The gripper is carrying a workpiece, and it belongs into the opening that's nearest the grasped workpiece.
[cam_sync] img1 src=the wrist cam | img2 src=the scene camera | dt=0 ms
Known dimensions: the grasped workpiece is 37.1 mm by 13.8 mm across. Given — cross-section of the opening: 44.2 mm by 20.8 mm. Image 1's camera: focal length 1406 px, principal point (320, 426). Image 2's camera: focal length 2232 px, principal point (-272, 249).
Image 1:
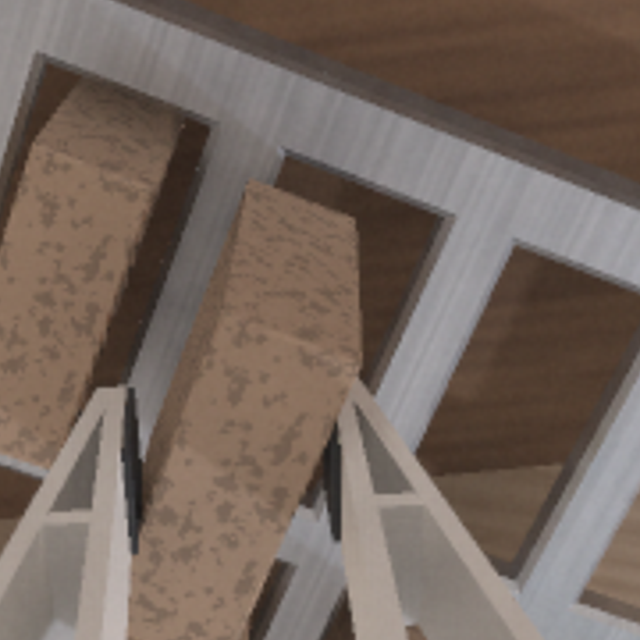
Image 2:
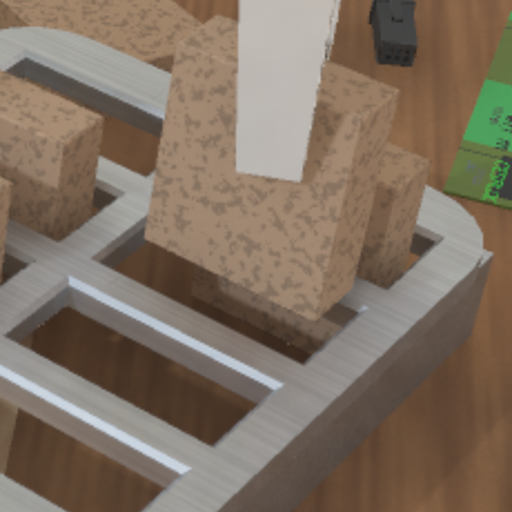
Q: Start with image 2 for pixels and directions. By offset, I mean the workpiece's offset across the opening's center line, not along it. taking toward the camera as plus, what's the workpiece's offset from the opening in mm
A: -6 mm
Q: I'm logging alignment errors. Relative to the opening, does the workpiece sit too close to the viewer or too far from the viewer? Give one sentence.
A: It sits too far from the viewer.
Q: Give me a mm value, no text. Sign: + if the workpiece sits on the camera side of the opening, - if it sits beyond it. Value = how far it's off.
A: -6
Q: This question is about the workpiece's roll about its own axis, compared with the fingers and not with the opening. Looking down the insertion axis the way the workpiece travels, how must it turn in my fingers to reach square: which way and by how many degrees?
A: Counterclockwise, 22.6 degrees
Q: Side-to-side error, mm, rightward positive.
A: 3 mm
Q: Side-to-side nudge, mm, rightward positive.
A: -3 mm
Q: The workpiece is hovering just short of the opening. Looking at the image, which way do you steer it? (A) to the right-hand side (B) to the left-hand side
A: B
